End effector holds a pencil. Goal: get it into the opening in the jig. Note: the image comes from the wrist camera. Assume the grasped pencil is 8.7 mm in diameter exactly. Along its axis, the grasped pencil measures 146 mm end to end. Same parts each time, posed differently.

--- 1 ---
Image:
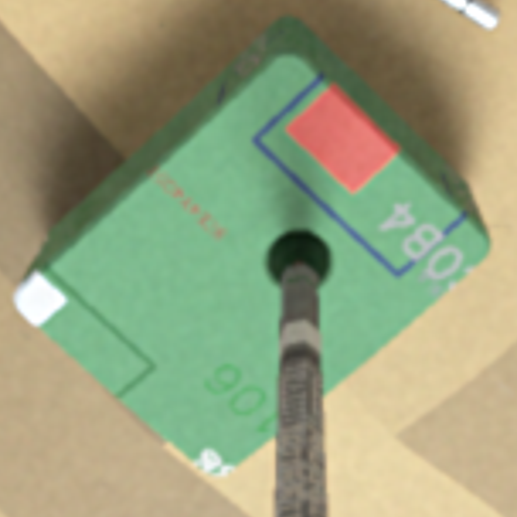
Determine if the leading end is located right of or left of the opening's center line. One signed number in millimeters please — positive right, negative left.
0.0
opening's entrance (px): (299, 260)

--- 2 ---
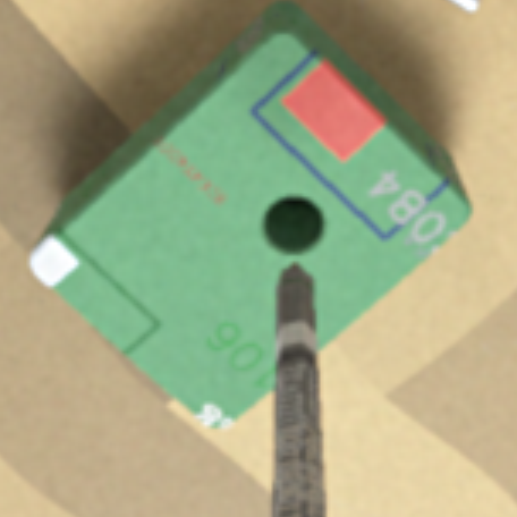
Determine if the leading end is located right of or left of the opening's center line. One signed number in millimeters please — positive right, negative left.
+0.2
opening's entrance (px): (293, 224)

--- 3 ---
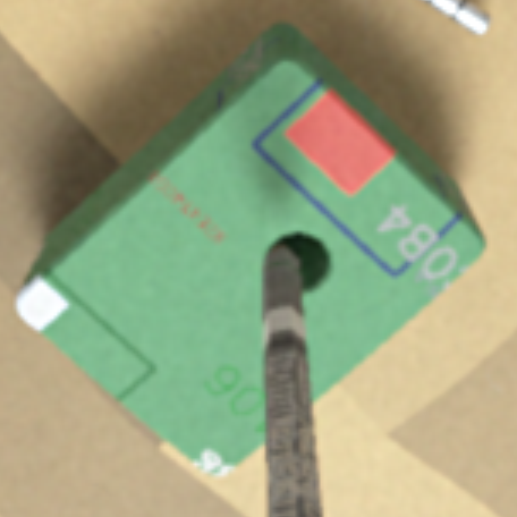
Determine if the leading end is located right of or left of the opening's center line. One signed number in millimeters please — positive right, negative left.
-4.0
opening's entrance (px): (297, 262)

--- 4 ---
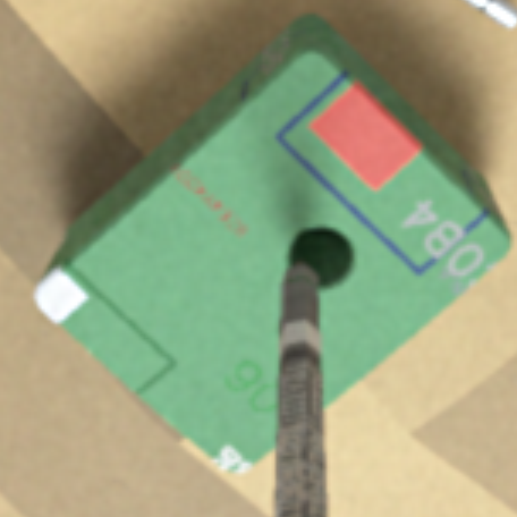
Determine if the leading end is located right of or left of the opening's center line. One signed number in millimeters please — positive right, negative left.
-5.1
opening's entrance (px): (321, 257)

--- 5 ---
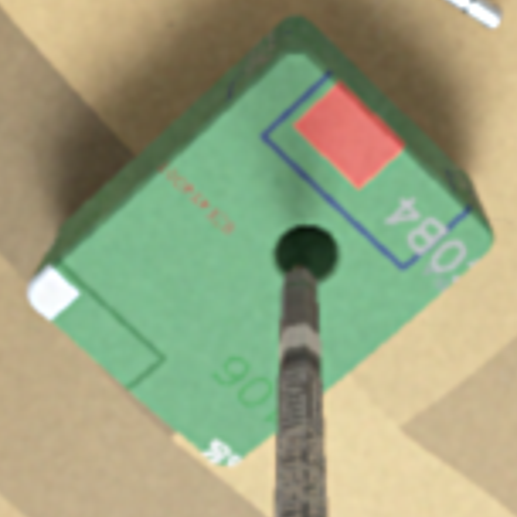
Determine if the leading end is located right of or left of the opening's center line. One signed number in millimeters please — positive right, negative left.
-1.8
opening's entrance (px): (306, 254)

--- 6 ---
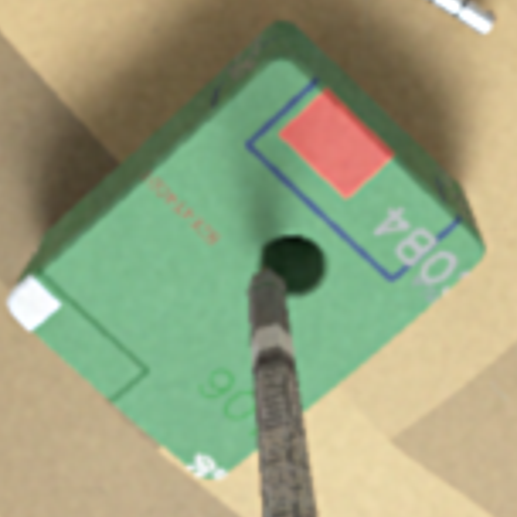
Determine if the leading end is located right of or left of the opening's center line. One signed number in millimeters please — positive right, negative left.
-6.8
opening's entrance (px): (292, 265)

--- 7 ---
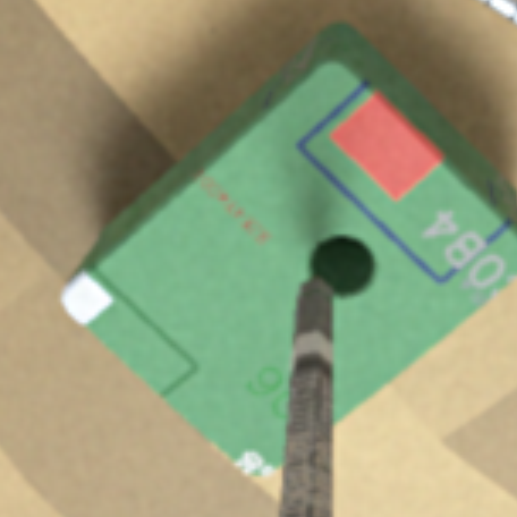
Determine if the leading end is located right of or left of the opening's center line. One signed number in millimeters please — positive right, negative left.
-6.0
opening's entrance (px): (342, 266)

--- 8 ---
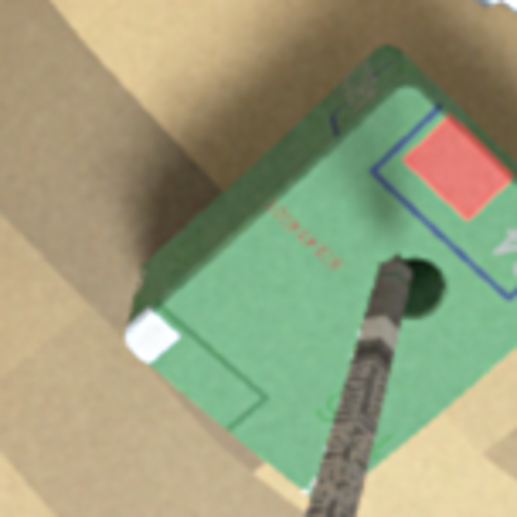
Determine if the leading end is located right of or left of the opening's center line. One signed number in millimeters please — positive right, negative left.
-1.0
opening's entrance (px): (413, 288)
